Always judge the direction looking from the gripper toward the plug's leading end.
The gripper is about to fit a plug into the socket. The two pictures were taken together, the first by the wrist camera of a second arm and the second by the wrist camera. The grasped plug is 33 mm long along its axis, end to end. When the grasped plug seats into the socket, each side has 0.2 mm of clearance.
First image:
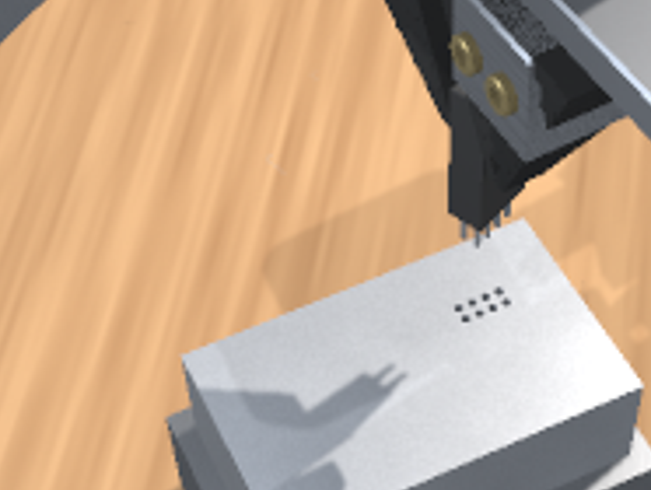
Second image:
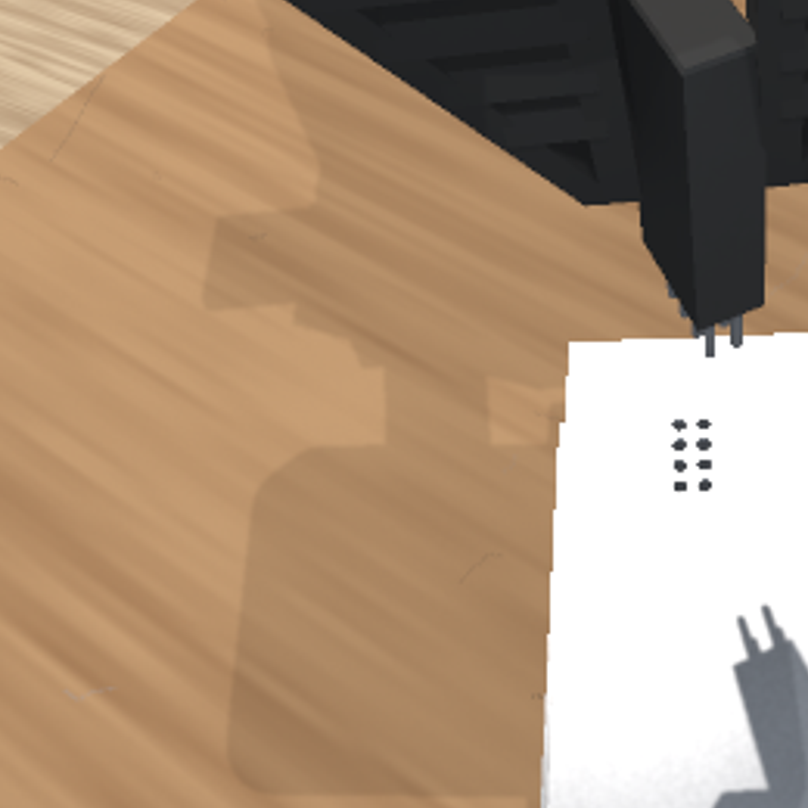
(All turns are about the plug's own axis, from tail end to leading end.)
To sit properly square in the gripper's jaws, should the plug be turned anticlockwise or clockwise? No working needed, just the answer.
clockwise
